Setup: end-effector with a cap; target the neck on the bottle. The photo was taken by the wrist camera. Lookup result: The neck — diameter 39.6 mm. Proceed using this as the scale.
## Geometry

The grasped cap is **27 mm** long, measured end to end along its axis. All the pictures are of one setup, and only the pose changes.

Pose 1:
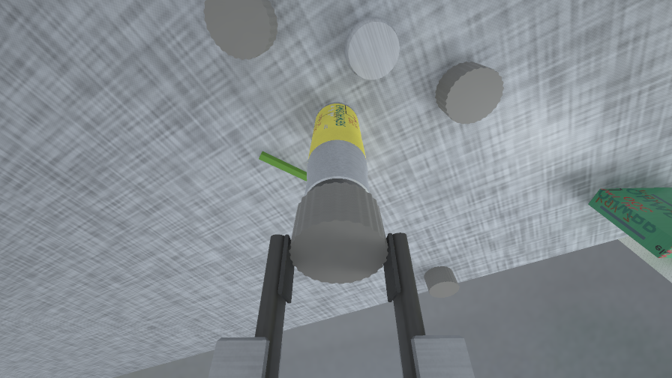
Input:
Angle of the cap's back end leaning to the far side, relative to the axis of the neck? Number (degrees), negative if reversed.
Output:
0
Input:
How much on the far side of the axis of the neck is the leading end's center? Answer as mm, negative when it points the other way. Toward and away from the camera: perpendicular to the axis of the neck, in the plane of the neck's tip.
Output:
-0.1
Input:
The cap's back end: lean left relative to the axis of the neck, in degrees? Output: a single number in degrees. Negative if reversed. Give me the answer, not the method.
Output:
0
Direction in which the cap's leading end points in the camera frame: [0.00, -0.60, 0.80]

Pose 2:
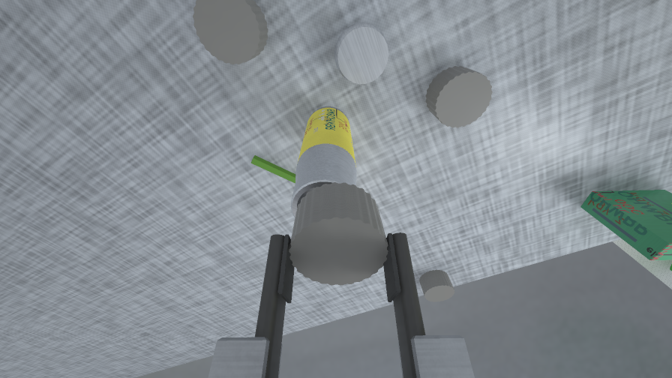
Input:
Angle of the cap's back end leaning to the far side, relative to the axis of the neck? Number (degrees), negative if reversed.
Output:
-2
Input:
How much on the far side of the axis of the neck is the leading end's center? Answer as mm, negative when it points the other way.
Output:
-0.6
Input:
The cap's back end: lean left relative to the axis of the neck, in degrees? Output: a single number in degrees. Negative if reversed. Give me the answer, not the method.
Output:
-1
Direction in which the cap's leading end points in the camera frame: [-0.02, -0.55, 0.83]

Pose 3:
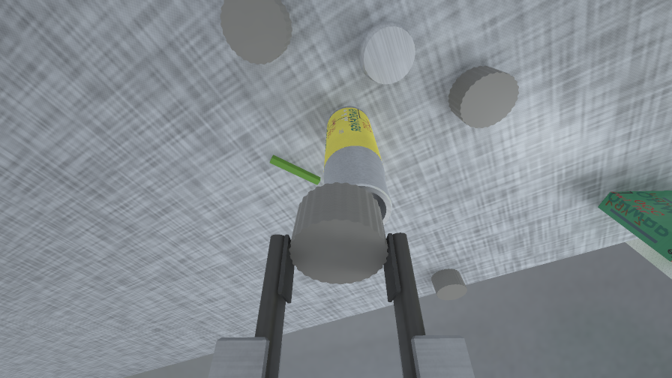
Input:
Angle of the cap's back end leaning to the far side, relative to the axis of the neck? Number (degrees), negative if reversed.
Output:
-1
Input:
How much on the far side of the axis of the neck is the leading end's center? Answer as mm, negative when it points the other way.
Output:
-3.6
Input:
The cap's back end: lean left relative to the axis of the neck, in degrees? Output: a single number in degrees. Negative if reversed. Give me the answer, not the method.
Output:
1
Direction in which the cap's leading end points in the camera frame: [0.02, -0.58, 0.81]

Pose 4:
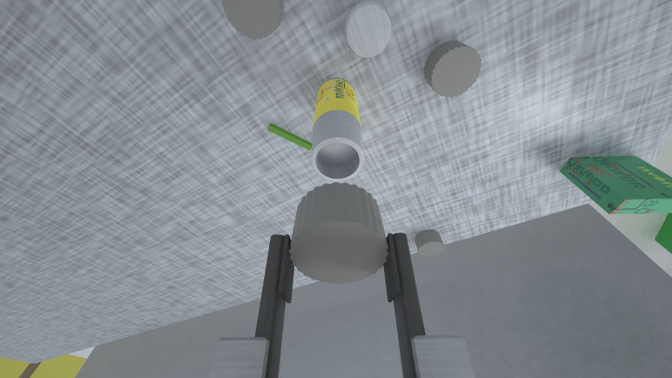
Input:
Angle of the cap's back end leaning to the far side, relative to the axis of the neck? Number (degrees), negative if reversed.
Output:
-5
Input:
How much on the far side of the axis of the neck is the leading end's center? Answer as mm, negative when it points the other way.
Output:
-3.2
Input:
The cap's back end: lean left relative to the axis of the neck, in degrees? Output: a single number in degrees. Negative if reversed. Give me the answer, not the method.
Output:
0
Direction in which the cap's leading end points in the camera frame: [0.00, -0.60, 0.80]

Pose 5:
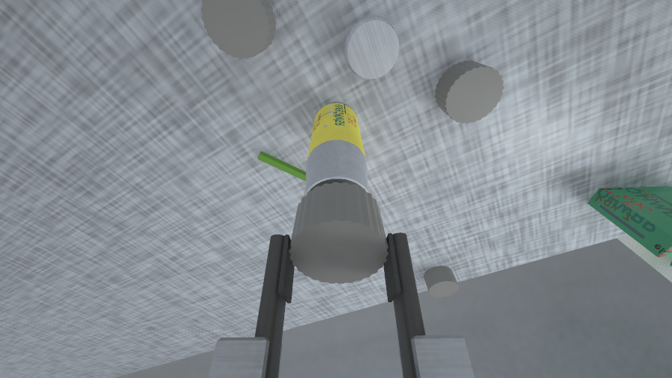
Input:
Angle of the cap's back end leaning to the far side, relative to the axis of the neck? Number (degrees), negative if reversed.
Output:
0
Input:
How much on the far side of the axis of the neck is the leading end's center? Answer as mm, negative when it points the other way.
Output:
0.5
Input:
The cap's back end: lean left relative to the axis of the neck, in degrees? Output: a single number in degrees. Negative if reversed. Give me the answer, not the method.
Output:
0
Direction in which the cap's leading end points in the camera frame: [0.00, -0.60, 0.80]

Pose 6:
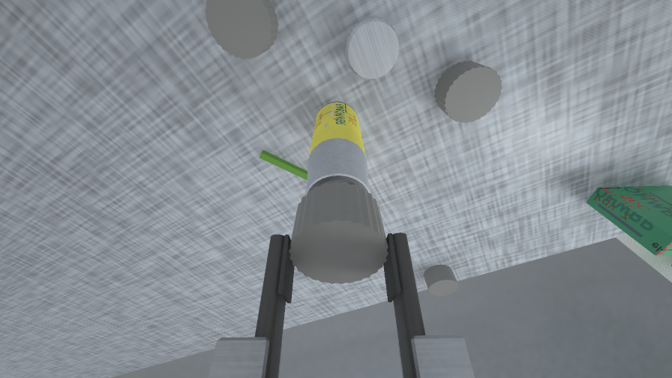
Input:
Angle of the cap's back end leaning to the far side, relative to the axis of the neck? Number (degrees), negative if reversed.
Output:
0
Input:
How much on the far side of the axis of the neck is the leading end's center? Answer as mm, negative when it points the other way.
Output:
0.0
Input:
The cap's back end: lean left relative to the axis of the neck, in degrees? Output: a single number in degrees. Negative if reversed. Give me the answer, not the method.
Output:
0
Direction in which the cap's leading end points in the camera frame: [0.00, -0.60, 0.80]

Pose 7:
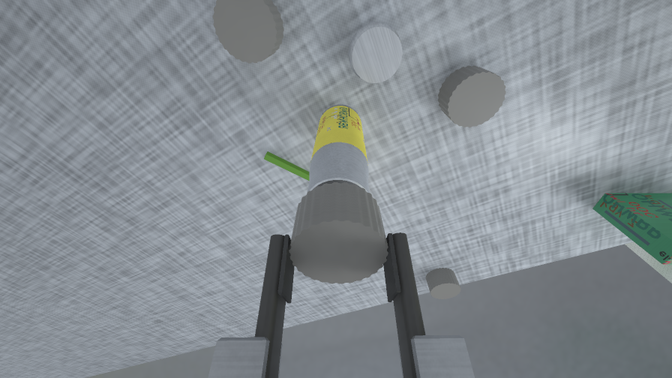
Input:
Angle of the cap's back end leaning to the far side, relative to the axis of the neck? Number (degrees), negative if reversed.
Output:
0
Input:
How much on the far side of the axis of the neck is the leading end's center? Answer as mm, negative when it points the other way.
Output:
-3.4
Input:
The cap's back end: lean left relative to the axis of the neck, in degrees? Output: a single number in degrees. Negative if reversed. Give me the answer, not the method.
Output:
-2
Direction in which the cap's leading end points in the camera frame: [0.00, -0.60, 0.80]

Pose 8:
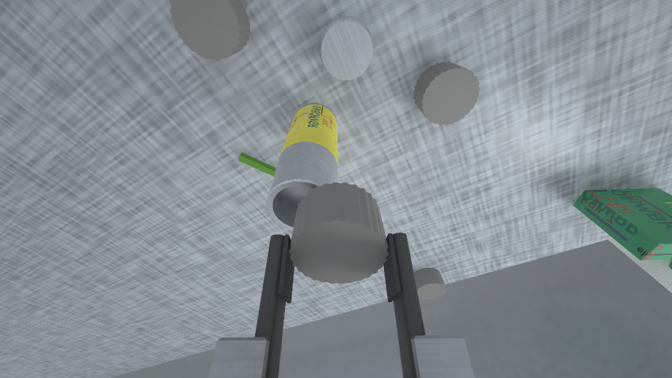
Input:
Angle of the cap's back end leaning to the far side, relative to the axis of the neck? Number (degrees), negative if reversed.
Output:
0
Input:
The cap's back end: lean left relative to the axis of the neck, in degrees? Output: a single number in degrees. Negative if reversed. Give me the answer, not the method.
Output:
0
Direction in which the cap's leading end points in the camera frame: [0.00, -0.60, 0.80]
